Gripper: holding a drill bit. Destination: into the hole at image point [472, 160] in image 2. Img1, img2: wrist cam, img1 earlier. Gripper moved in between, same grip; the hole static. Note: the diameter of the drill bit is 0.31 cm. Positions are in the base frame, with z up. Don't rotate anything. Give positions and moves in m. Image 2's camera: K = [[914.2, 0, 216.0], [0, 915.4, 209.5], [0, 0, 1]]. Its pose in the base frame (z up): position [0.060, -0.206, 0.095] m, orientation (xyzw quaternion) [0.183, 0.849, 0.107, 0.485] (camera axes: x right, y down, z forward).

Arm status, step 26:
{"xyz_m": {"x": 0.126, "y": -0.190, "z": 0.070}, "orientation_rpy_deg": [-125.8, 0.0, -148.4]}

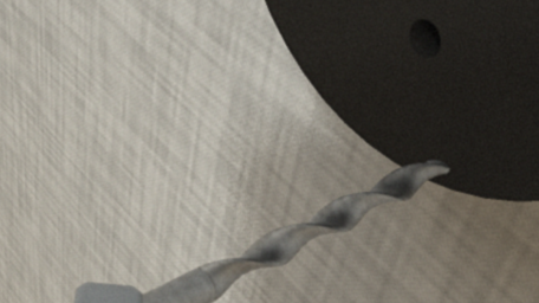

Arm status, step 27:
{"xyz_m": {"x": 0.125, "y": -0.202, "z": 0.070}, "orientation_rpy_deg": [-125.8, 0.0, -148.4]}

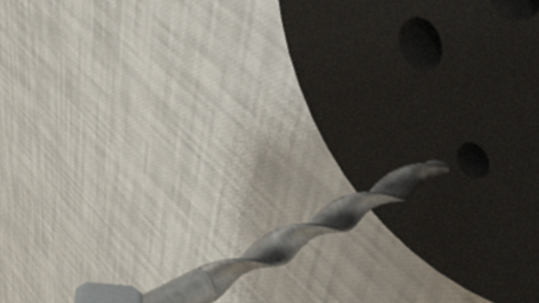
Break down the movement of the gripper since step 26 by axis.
{"x": -0.001, "y": -0.012, "z": 0.000}

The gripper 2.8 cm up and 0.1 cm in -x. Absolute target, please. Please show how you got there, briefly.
Now at {"x": 0.125, "y": -0.202, "z": 0.070}
Move by {"x": -0.001, "y": 0.000, "z": 0.028}
x: 0.125 - 0.001 = 0.124
y: -0.202 + 0.000 = -0.202
z: 0.070 + 0.028 = 0.098
So: {"x": 0.124, "y": -0.202, "z": 0.098}
